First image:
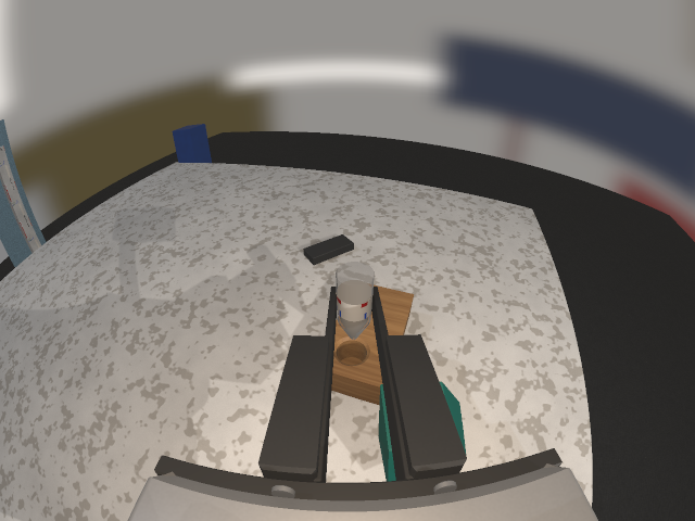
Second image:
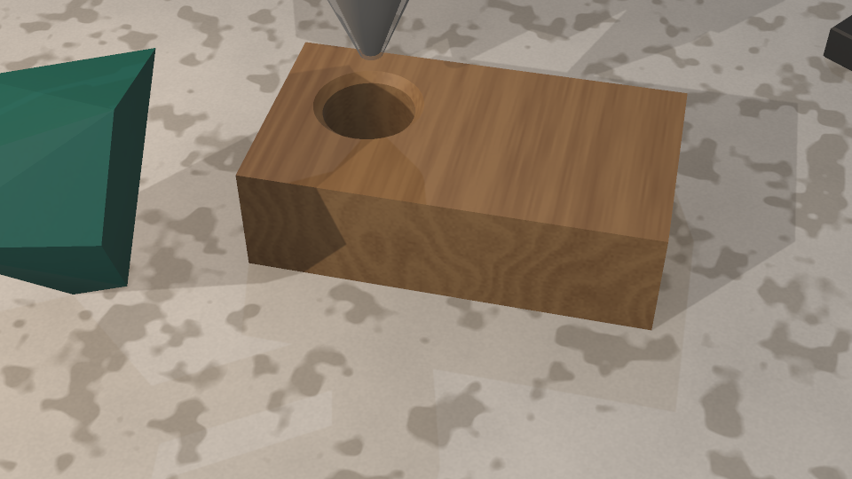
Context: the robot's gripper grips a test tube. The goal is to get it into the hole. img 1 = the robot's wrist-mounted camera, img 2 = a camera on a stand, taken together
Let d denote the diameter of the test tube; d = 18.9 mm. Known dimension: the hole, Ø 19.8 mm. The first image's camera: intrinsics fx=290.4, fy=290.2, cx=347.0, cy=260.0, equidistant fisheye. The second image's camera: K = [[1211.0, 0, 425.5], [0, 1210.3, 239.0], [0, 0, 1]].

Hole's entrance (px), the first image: (351, 350)
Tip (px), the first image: (353, 336)
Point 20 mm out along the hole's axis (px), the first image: (352, 331)
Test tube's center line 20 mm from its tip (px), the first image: (354, 314)
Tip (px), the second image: (371, 53)
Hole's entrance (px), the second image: (368, 104)
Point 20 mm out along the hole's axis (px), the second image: (365, 24)
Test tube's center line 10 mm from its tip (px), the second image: (369, 12)
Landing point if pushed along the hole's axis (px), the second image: (373, 106)
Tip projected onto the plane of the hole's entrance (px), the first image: (353, 349)

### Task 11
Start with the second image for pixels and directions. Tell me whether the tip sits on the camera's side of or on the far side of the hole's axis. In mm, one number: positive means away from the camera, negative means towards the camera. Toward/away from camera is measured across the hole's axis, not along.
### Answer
-0.9

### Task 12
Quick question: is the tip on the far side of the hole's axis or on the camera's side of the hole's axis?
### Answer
Camera's side

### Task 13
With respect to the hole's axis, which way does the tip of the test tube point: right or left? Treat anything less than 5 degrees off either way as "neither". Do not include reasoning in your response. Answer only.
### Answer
neither
